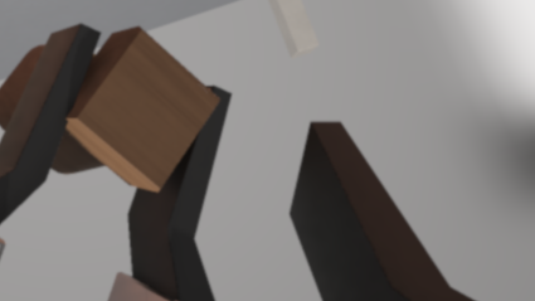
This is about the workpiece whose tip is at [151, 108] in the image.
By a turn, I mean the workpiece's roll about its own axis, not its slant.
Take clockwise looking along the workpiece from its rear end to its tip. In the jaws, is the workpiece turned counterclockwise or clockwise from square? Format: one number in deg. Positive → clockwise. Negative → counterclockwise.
-16.6
